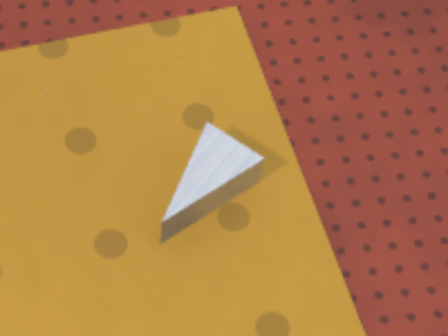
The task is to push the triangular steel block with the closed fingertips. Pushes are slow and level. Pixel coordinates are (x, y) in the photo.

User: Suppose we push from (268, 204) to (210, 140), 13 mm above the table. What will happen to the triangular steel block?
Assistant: It slides, and turns counterclockwise by about 60° (seen from above).
